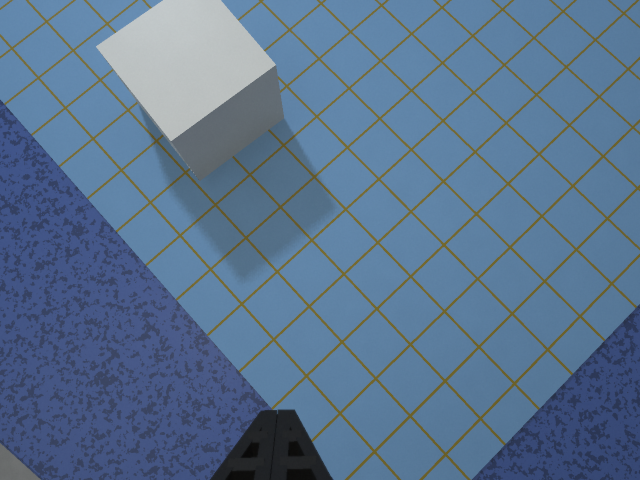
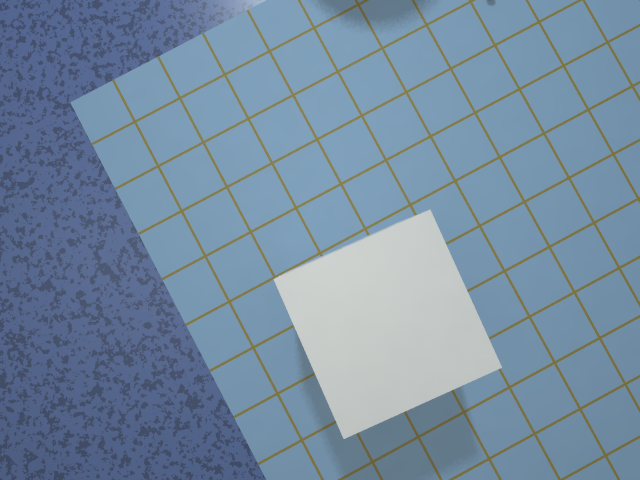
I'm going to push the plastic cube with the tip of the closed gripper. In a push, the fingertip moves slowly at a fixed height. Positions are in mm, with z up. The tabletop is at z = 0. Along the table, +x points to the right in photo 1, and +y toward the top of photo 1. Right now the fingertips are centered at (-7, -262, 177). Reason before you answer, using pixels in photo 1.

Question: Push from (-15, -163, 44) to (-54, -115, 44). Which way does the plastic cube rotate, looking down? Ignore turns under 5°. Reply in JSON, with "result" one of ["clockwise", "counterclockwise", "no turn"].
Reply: Center of mass: (199, 85)
Path: (284, 182) to (211, 95)
The line of the push goes through the center of mass.
That leaves almost no lever to turn it.
Answer: {"result": "no turn"}
